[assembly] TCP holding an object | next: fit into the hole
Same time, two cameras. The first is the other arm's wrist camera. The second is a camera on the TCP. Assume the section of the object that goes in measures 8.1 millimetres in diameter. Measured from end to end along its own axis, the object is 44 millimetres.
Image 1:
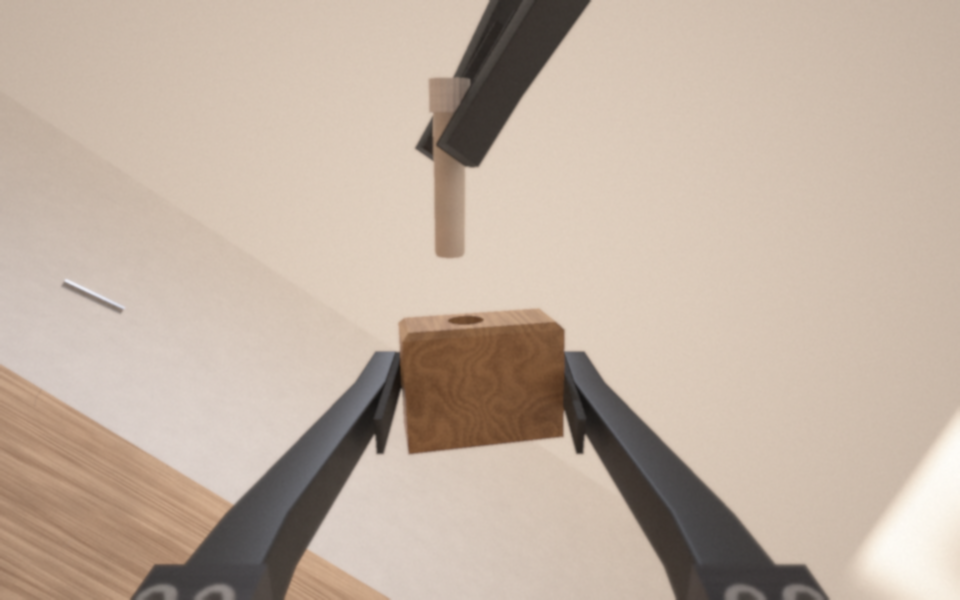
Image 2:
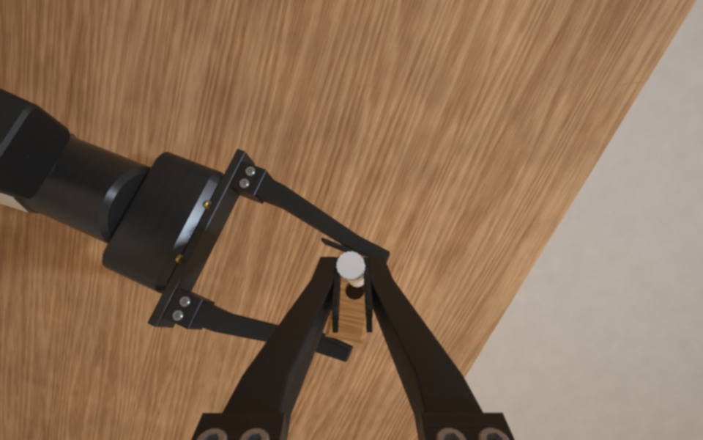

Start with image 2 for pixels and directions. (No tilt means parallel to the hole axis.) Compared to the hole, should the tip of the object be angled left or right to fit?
Left.

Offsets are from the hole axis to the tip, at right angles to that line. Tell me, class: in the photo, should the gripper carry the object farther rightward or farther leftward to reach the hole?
It should carry it farther leftward.

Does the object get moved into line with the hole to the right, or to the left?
left

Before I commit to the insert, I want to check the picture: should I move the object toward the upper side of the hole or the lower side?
Move it toward the lower side in the picture.
